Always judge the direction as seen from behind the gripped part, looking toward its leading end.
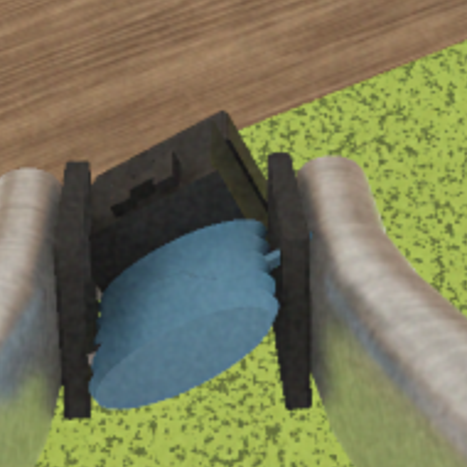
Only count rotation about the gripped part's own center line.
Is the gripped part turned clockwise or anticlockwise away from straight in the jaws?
Anticlockwise

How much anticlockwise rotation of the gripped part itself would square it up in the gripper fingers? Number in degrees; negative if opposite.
-27
